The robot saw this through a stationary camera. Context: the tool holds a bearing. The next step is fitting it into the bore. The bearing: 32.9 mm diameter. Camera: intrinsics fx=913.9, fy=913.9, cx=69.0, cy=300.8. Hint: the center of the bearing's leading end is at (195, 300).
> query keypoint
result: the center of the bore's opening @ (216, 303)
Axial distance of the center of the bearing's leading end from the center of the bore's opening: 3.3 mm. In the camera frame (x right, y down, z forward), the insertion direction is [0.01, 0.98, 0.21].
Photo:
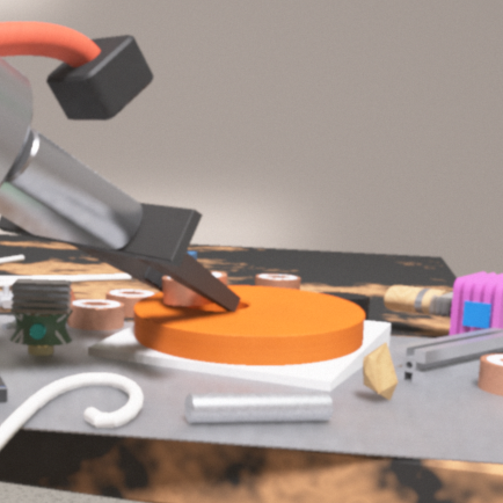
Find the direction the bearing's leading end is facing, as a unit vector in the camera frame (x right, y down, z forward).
[0.07, 0.99, 0.14]

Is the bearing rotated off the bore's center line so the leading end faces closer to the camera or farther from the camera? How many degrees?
Closer, 3.9°

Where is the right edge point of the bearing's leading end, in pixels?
(227, 299)

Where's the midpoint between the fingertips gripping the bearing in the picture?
(205, 298)

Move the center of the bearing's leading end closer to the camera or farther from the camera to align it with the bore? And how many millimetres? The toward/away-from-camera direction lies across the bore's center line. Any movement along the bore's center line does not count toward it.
Hard to tell from this view: probably between 1 mm farther and 13 mm farther. I'd look again from closer, or from another side.

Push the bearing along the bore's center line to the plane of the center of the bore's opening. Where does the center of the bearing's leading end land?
(195, 307)

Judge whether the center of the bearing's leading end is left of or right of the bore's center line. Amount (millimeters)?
Left, 11 mm
